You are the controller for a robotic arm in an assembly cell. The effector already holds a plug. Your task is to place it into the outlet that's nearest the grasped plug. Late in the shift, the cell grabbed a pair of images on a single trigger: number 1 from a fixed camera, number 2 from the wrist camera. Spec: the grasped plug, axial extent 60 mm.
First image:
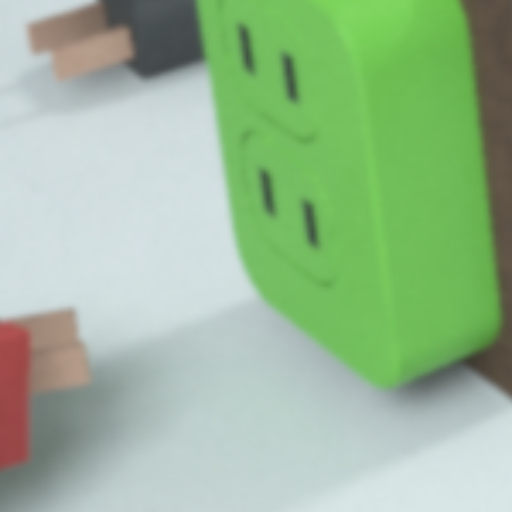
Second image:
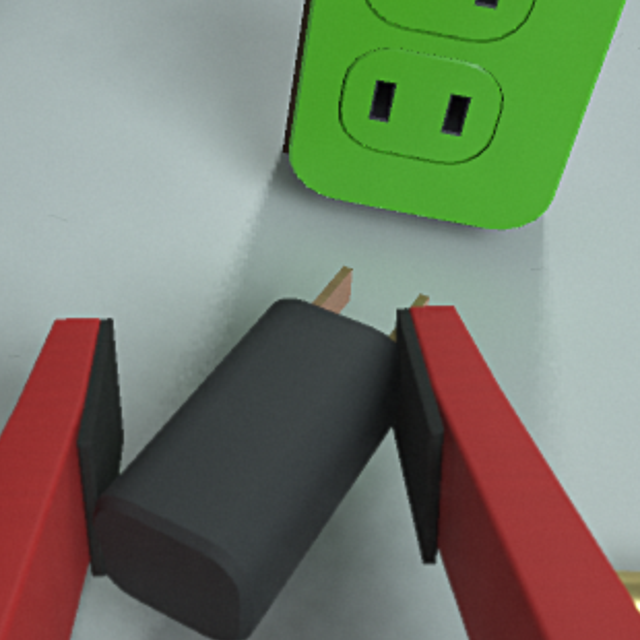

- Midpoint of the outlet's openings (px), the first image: (288, 208)
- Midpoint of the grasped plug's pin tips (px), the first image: (82, 344)
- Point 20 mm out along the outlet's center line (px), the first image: (177, 254)
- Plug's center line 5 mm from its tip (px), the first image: (50, 350)
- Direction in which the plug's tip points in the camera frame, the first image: [0.98, -0.16, 0.09]
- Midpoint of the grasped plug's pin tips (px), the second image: (385, 295)
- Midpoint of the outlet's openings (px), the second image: (419, 108)
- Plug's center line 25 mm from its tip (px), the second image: (307, 395)
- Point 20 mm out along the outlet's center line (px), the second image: (409, 180)
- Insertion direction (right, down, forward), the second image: [0.18, -0.66, 0.73]
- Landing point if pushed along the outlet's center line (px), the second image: (406, 147)
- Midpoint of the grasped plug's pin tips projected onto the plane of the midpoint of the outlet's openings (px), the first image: (293, 254)
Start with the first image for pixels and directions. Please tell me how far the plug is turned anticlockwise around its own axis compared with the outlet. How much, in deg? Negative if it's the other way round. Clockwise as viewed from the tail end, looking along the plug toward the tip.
7
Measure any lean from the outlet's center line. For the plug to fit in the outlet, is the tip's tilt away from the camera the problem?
No
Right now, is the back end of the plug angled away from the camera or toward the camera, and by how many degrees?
Away from the camera, 16 degrees
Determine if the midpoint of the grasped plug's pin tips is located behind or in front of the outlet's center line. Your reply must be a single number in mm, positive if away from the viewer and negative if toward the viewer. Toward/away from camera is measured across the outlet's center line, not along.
5.3
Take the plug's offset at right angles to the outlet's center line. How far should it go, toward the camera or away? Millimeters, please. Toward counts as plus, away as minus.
+5.3 mm
